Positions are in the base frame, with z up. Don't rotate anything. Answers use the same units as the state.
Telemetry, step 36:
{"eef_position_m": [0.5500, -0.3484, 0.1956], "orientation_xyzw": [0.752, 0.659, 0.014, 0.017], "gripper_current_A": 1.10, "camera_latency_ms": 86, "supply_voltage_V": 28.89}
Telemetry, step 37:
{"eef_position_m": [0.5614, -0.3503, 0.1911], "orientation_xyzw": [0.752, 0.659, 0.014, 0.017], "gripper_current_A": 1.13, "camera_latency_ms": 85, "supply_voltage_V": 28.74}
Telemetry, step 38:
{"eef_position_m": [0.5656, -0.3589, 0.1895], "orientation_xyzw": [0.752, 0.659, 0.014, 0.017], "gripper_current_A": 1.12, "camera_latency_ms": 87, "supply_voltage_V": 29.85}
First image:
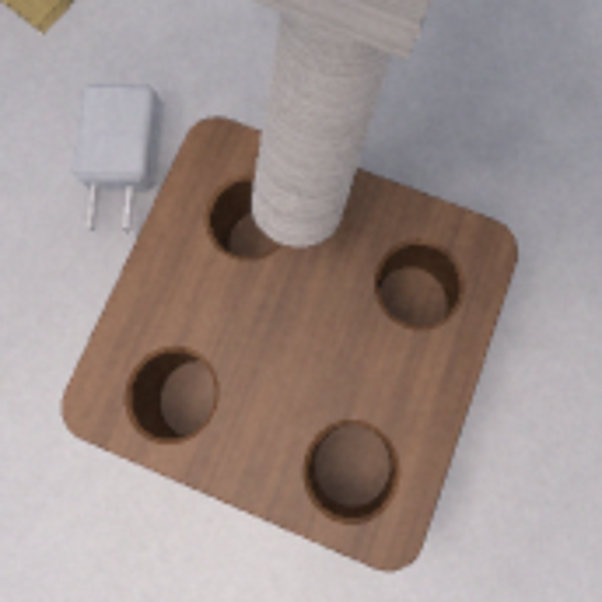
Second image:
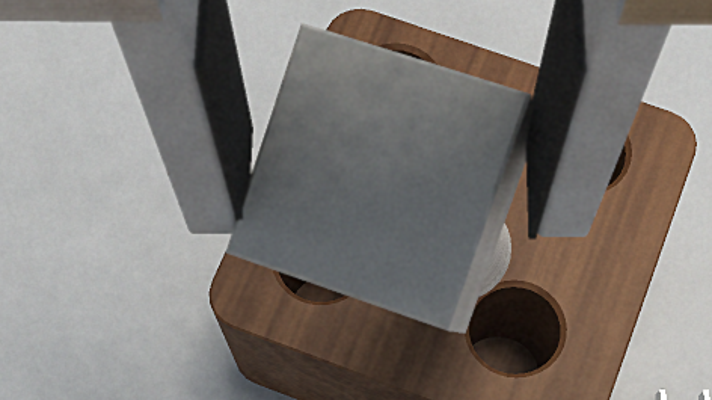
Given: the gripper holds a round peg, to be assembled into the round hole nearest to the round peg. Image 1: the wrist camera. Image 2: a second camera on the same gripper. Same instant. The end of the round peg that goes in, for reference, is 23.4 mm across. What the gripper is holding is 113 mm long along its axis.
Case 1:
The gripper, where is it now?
[0.5656, -0.3589, 0.1895]
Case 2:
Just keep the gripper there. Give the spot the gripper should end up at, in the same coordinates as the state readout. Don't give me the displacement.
[0.5656, -0.3589, 0.1895]
